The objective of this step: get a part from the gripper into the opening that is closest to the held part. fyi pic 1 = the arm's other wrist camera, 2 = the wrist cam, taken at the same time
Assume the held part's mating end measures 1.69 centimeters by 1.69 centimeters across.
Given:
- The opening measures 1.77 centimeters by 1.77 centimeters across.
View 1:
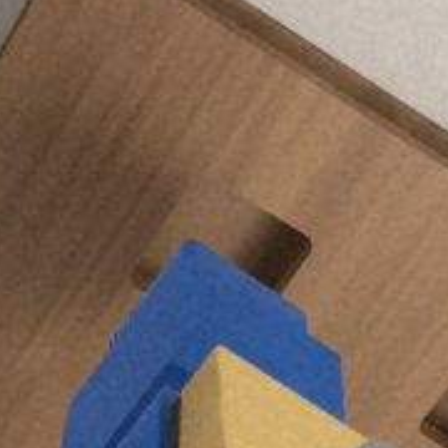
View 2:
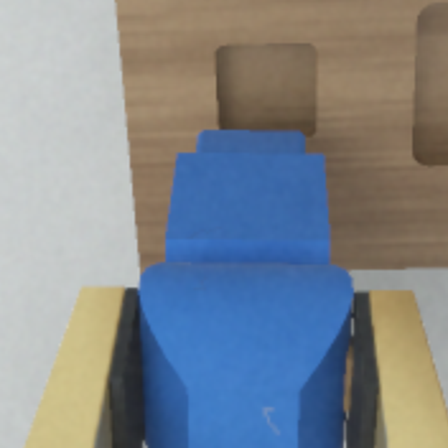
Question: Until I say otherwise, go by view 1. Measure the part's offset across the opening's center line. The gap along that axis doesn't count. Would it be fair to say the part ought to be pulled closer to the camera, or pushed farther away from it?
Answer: pushed

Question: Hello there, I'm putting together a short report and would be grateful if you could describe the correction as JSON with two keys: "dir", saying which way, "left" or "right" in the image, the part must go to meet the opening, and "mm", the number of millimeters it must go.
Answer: {"dir": "right", "mm": 1.3}

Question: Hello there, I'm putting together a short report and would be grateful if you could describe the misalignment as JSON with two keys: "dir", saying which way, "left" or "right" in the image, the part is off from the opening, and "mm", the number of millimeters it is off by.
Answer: {"dir": "left", "mm": 1.3}

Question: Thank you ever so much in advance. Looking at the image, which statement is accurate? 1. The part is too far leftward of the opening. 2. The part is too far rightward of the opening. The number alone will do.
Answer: 1

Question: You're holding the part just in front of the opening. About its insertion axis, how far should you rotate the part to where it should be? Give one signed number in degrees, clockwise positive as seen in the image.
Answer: -2°

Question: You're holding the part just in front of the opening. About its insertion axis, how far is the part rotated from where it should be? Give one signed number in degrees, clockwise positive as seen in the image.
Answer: +2°
